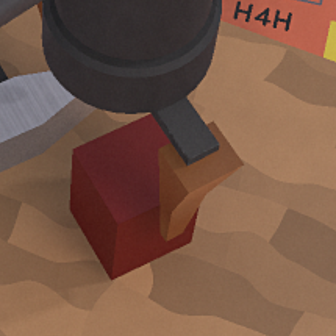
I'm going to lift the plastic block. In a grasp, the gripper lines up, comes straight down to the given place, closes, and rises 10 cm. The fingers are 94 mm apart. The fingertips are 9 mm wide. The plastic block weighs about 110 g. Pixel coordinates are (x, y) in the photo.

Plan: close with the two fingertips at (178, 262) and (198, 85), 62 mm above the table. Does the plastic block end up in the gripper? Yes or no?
No
